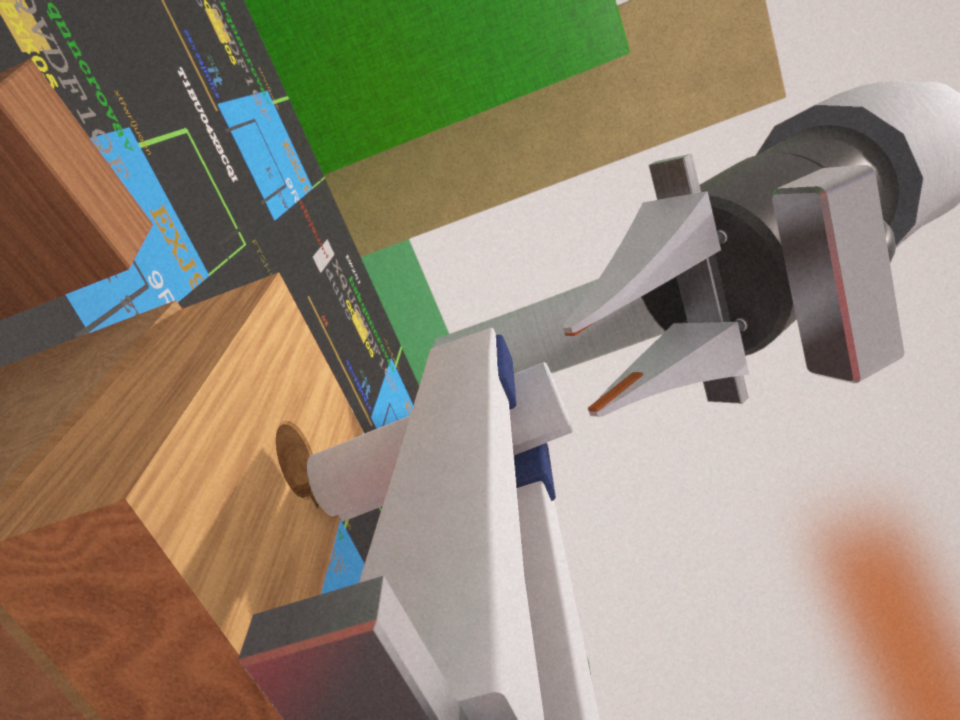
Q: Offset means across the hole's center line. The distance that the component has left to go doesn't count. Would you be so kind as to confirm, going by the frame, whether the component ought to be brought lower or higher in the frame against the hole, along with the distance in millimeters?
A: Higher, 7.4 mm
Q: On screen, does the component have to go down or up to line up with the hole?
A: Up
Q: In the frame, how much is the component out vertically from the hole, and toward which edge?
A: 7.4 mm, toward the bottom edge
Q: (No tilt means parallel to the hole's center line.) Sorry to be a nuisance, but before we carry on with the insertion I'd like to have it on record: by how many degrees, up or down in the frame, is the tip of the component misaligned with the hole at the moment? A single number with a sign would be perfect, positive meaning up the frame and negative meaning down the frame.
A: -3°
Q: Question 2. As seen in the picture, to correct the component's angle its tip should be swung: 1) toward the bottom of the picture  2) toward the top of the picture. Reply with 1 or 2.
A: 2
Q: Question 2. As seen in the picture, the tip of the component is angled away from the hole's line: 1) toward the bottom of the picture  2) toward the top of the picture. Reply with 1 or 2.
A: 1
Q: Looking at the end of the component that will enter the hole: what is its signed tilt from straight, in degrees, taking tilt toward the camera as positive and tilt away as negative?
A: 3°
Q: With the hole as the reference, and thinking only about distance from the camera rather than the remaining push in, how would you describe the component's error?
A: Further from the camera than the target
